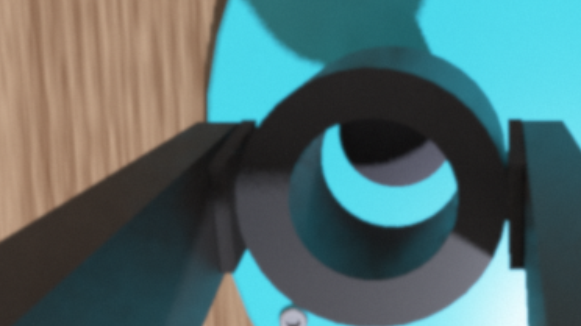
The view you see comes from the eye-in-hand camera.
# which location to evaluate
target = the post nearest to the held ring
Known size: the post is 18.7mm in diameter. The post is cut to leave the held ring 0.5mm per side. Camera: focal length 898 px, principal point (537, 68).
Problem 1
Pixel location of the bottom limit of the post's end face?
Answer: (398, 187)
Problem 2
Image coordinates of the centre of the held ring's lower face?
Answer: (393, 158)
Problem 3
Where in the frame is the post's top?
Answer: (397, 130)
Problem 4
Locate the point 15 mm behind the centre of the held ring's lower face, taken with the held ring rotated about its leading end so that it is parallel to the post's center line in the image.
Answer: (387, 182)
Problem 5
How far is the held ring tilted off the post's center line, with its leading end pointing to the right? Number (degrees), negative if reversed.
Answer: 4
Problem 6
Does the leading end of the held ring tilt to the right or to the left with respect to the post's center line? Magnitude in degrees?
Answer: 4° right
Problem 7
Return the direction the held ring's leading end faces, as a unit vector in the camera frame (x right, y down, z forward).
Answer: [-0.04, -0.14, 0.99]
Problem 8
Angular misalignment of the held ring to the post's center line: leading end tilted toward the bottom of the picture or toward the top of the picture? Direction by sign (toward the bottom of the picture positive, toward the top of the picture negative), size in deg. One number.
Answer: -2
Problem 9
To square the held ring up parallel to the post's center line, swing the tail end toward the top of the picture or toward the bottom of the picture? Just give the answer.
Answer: up
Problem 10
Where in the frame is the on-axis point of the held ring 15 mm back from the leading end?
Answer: (379, 187)
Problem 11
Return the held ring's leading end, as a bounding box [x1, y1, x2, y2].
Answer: [278, 45, 506, 266]
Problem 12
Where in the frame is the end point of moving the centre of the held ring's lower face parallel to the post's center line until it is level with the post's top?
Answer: (398, 133)
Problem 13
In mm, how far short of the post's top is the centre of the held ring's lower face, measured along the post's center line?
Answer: Hard to tell from nearly end-on: probably 17 to 33 mm. A look from the side would help.
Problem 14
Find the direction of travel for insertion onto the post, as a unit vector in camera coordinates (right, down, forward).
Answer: [-0.11, -0.10, 0.99]
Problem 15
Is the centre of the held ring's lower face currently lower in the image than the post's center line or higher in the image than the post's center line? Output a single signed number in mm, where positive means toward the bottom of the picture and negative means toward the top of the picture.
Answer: 0.4
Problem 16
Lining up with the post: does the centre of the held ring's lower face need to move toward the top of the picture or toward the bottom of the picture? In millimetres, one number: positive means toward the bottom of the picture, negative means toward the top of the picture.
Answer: -0.4
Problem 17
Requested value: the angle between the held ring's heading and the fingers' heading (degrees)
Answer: 10
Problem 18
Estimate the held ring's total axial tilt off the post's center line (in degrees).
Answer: 5
